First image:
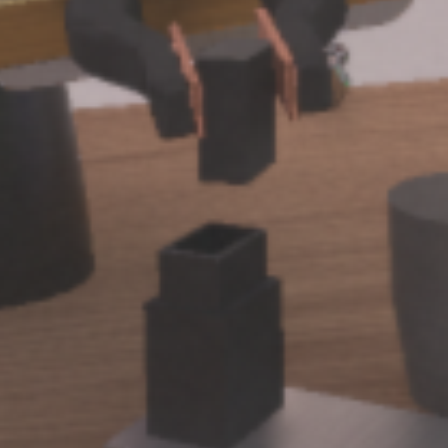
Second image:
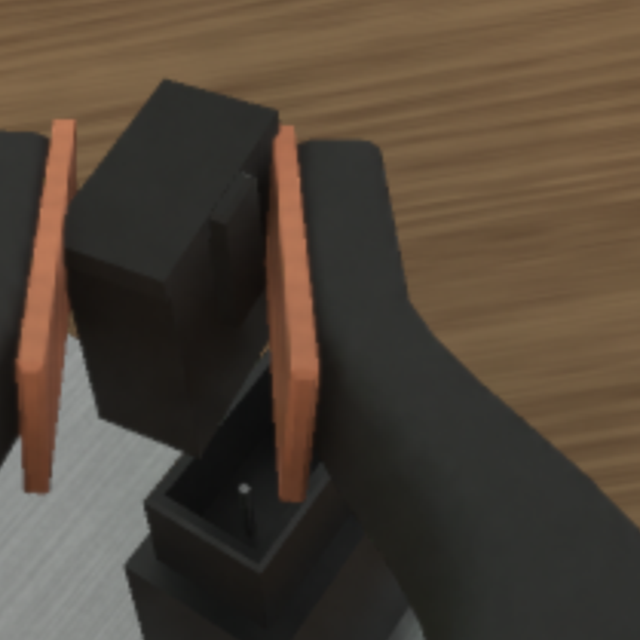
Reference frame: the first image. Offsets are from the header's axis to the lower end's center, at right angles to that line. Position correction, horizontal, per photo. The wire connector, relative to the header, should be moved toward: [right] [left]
Left
